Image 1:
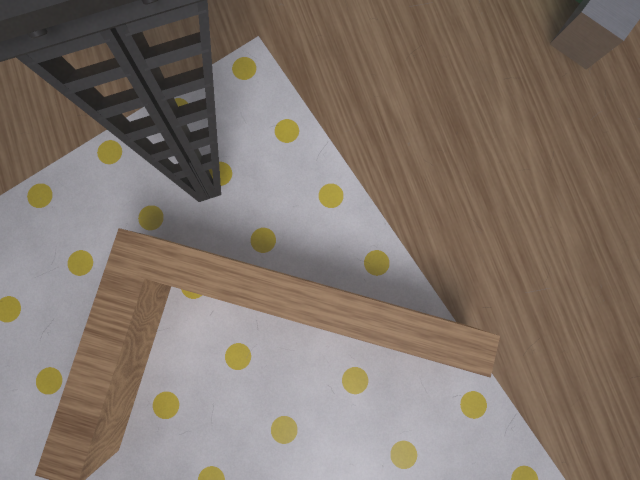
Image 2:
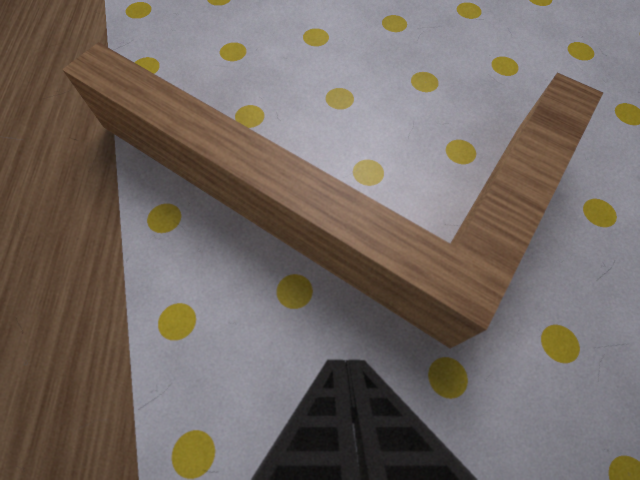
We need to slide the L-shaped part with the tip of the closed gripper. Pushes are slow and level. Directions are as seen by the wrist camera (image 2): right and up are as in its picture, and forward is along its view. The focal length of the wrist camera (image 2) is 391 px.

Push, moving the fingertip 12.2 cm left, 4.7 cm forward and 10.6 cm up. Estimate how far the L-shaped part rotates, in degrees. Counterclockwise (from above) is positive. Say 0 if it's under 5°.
0

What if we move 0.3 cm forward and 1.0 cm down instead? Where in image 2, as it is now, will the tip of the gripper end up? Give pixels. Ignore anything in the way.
(344, 394)

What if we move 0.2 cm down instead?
(345, 373)
